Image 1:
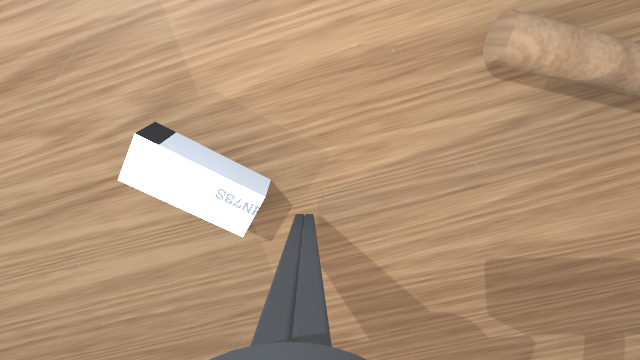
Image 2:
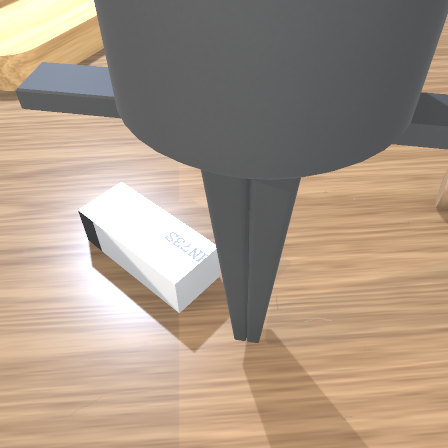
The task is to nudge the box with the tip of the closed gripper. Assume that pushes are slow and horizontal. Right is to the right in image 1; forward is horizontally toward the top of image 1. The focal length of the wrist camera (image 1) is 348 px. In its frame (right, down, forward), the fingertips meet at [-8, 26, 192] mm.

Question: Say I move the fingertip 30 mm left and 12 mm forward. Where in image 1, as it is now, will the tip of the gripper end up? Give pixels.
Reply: [249, 208]

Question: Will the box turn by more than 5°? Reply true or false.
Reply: false

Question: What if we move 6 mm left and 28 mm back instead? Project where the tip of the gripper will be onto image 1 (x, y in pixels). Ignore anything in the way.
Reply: [296, 269]

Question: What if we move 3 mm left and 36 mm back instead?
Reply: [301, 279]

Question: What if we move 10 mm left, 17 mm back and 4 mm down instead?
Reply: [288, 249]

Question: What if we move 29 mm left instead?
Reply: [252, 227]
